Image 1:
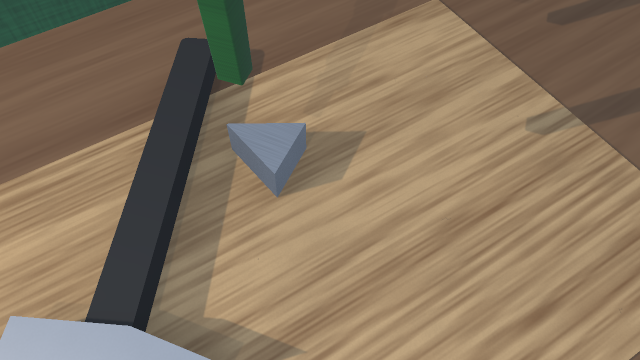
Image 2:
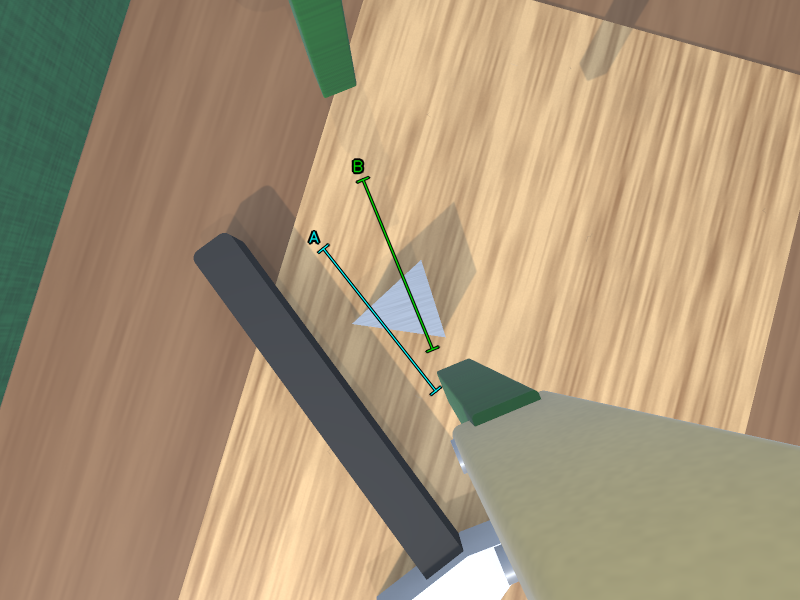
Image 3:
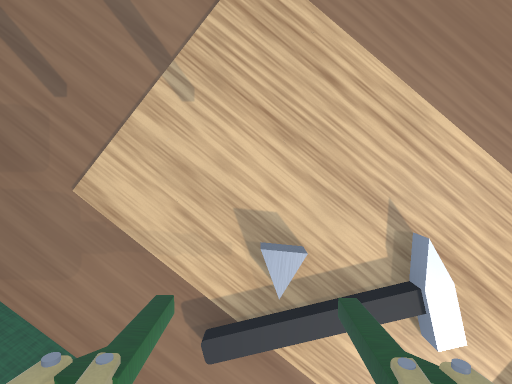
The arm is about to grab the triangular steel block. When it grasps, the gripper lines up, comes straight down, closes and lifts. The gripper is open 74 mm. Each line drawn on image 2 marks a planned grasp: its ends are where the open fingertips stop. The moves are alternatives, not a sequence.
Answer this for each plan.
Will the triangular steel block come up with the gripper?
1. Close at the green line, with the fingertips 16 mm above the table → Yes.
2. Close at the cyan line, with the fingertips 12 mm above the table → Yes.
